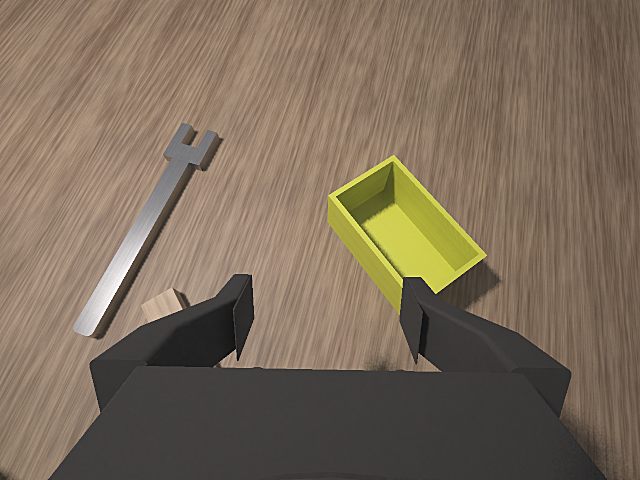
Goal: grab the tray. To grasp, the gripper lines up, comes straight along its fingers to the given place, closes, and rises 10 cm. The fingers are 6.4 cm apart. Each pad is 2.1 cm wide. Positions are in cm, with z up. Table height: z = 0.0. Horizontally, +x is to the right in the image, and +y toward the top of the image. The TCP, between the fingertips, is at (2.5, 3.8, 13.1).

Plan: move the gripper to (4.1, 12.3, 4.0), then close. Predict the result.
It's held firmly, and lifts cleanly.

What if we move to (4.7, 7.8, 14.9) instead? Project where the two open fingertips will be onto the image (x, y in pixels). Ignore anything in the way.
(303, 195) and (453, 197)

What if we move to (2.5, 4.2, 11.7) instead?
(259, 294) and (394, 296)
